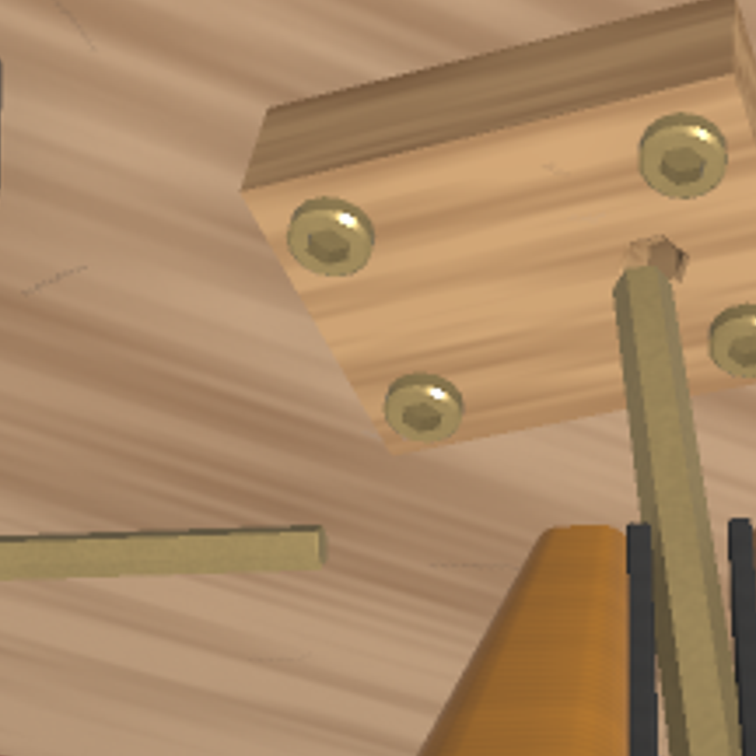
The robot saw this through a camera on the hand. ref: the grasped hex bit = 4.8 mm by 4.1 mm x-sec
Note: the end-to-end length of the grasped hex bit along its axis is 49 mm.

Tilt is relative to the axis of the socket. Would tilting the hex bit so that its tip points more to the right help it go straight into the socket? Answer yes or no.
yes
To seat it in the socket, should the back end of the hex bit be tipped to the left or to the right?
left
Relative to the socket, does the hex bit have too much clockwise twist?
Yes.
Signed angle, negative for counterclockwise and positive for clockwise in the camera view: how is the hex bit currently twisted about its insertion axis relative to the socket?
15°
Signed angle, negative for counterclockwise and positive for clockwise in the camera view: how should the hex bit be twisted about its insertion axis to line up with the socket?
-15°
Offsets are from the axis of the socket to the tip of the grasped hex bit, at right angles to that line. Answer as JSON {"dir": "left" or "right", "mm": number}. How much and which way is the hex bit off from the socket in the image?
{"dir": "left", "mm": 0.8}
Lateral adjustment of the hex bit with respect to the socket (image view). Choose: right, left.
Right
